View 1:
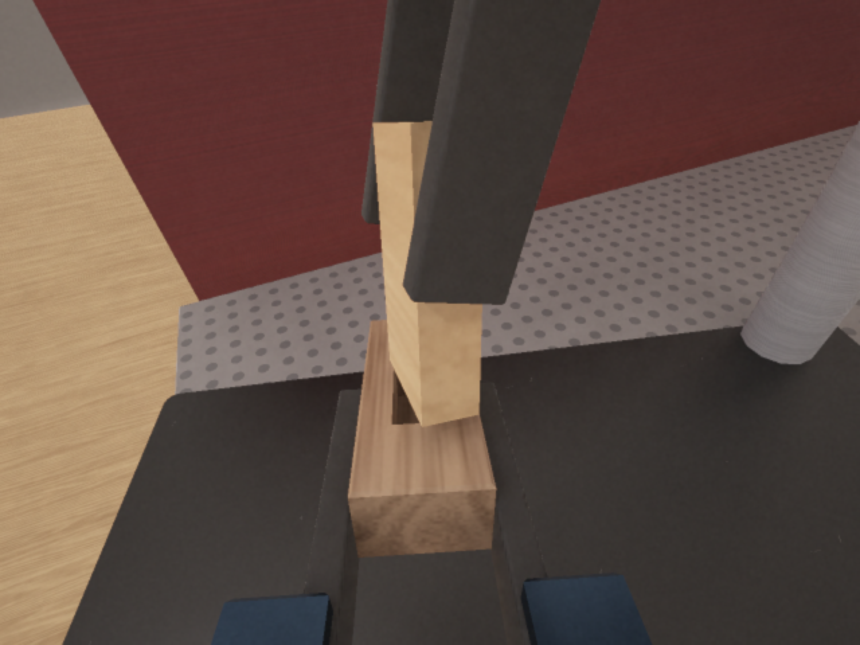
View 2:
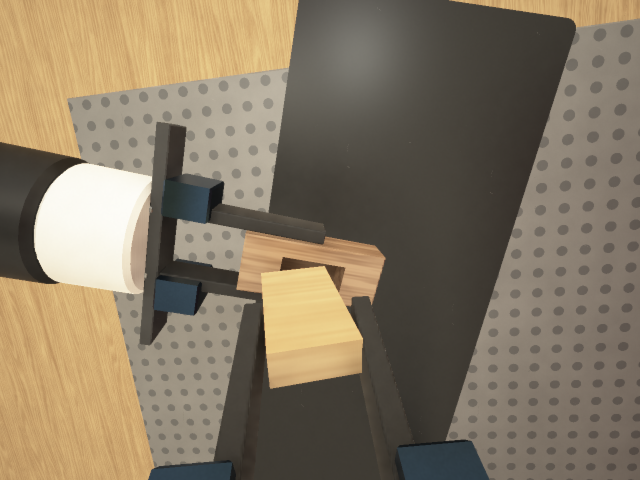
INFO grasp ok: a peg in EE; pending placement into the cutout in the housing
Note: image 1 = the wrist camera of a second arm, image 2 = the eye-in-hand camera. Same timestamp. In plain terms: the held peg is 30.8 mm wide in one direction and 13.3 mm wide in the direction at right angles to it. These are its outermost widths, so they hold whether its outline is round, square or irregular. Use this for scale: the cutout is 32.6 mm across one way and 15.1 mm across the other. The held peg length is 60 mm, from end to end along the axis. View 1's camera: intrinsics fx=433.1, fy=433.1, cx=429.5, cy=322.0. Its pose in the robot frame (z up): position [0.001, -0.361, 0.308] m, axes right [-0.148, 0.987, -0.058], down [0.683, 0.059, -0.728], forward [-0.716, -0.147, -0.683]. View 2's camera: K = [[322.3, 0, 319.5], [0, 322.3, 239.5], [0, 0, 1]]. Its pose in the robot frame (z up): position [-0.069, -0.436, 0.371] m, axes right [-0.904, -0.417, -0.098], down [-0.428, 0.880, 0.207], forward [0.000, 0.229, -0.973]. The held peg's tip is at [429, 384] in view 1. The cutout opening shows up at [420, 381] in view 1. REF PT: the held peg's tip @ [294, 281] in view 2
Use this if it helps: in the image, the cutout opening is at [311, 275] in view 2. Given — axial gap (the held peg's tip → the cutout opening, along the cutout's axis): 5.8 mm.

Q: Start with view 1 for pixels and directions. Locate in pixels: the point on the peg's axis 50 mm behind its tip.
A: [423, 174]
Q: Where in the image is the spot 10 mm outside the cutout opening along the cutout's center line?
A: [419, 351]
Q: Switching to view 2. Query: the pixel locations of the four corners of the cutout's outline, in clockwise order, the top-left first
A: [282, 256], [345, 267], [338, 293], [277, 284]
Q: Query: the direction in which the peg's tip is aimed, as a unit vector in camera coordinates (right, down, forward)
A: [-0.20, -0.32, 0.93]
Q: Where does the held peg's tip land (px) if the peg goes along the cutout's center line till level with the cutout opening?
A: [293, 277]
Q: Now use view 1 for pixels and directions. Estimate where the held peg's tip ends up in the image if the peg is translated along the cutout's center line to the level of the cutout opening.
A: [430, 402]
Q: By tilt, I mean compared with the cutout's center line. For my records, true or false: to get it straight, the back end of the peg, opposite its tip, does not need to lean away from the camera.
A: True
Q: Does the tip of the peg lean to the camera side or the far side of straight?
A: It leans to the camera side, by 5°.
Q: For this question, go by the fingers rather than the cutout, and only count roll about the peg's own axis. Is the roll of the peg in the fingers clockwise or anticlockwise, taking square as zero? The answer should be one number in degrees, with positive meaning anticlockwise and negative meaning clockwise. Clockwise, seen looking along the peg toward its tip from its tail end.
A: 0
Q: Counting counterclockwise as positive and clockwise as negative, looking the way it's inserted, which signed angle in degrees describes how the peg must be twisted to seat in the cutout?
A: -15°
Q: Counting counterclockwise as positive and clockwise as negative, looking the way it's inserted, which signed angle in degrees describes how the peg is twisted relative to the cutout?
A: 15°
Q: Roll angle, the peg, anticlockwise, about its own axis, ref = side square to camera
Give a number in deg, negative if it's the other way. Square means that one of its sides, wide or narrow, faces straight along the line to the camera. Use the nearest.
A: +17
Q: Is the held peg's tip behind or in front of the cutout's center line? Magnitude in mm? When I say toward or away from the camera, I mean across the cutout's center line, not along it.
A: In front, 8.8 mm
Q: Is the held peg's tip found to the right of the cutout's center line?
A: Yes
